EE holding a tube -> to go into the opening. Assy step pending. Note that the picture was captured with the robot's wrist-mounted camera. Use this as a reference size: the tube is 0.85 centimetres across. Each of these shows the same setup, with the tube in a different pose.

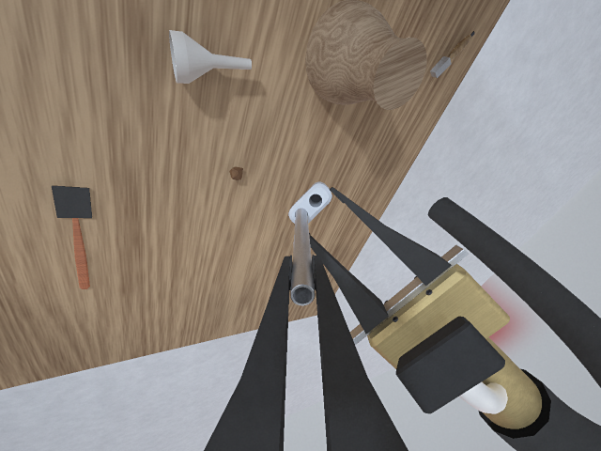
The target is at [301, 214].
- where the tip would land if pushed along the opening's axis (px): [301, 213]

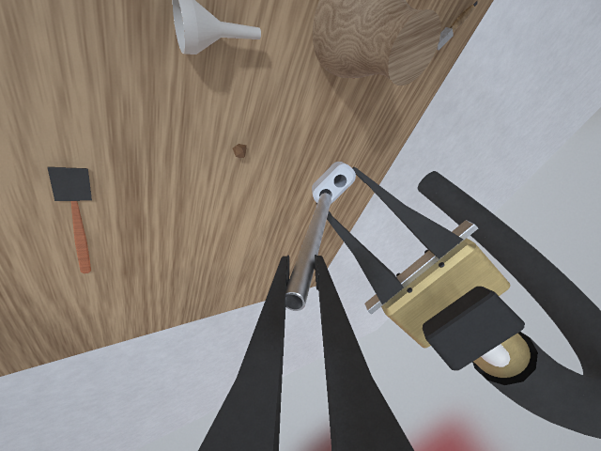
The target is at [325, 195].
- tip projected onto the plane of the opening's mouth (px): [323, 195]

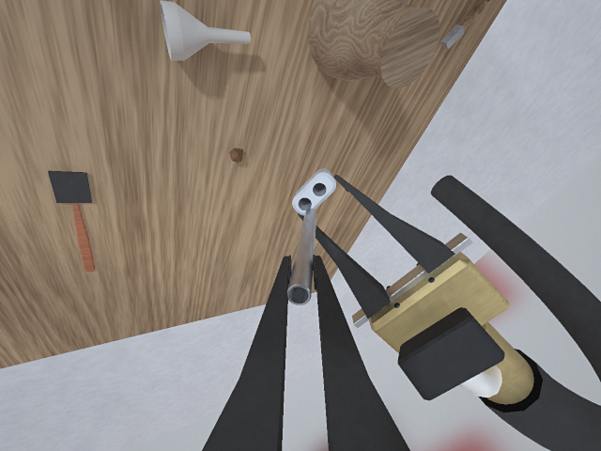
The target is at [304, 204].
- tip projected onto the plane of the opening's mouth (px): [311, 213]

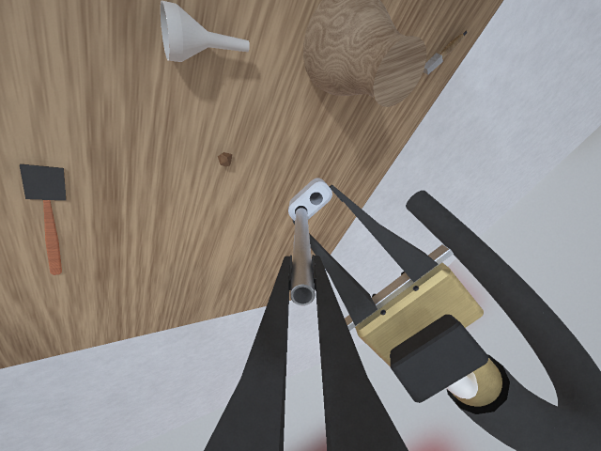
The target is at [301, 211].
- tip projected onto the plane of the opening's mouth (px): [301, 212]

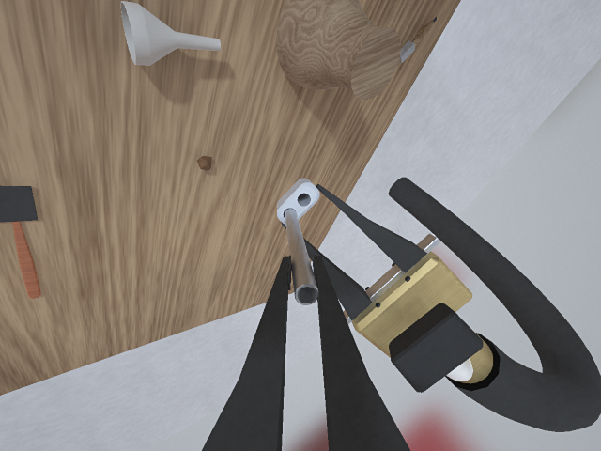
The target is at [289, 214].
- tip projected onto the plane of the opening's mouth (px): [290, 213]

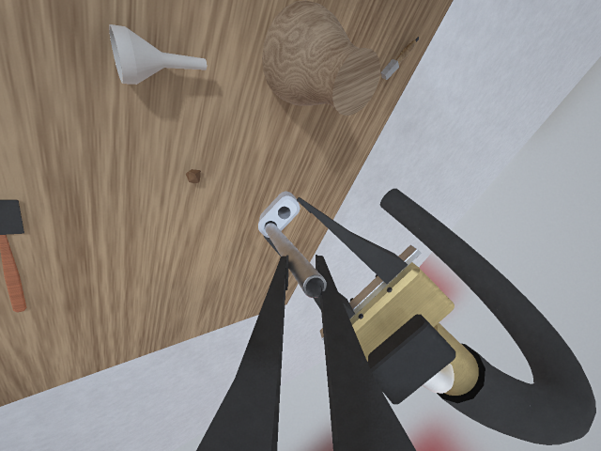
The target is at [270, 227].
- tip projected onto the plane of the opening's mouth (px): [270, 226]

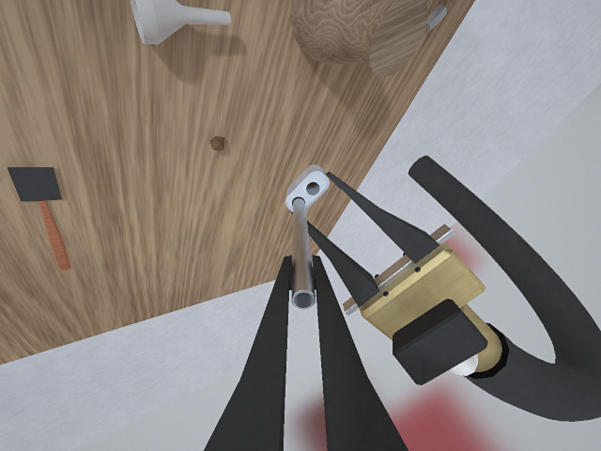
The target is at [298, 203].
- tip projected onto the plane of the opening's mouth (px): [298, 203]

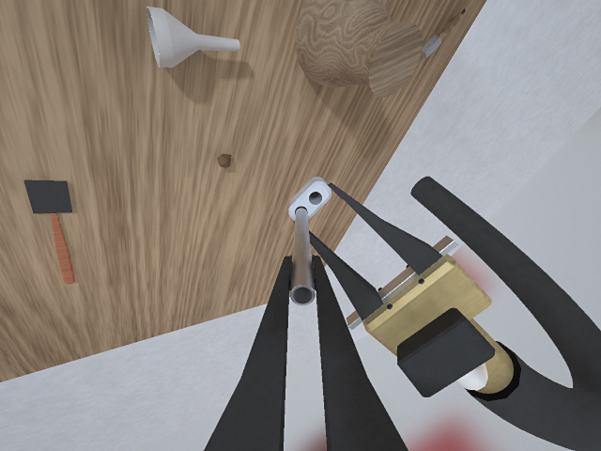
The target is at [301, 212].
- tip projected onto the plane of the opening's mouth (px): [301, 212]
